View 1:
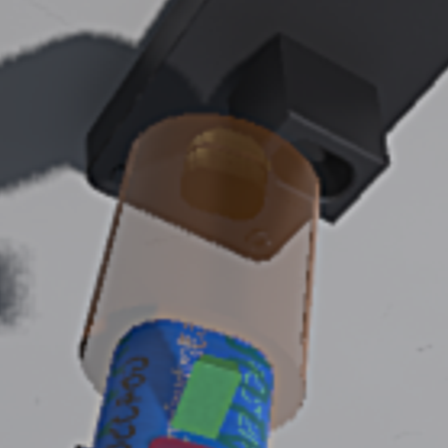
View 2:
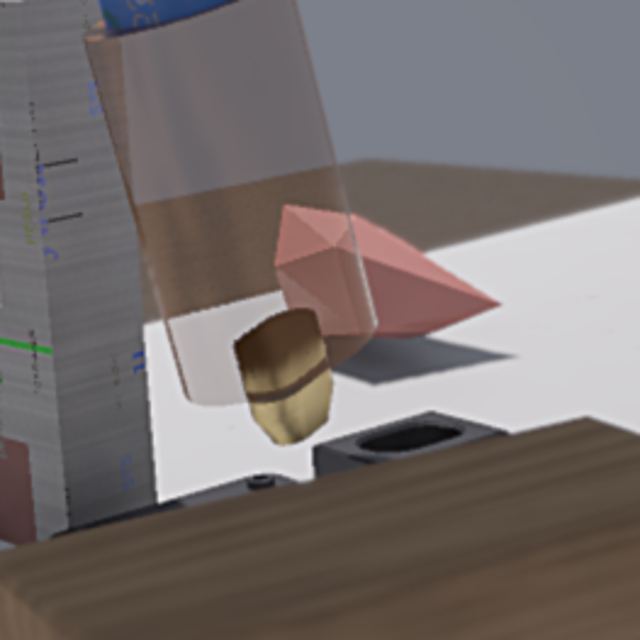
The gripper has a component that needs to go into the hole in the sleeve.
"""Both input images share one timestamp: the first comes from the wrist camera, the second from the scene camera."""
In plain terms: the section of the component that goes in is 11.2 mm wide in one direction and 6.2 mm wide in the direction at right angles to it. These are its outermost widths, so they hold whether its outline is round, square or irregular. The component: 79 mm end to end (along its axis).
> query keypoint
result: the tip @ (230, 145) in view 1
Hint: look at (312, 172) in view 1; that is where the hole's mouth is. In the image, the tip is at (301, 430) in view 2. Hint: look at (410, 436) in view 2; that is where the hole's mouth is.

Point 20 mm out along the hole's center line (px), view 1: (326, 273)
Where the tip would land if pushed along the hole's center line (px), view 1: (228, 126)
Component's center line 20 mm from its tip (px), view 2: (254, 255)
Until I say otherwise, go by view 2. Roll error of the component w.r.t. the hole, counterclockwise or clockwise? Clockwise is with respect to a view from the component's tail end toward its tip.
Counterclockwise
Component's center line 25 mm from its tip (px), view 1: (211, 256)
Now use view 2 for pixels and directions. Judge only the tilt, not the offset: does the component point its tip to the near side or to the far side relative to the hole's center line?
Far side
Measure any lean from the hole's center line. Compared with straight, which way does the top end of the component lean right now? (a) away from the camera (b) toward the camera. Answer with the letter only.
b
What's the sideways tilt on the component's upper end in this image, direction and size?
Left, 10°
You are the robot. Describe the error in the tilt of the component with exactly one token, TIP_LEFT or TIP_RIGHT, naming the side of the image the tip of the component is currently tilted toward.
TIP_RIGHT
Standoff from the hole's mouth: 4.0 mm
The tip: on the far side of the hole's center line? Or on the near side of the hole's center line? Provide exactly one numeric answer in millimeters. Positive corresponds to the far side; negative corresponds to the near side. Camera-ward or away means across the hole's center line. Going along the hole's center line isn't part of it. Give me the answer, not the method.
-9.0
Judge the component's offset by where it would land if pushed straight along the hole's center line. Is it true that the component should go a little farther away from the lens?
Yes
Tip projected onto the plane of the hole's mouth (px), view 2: (303, 466)
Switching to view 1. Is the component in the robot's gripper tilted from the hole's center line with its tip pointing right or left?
Right
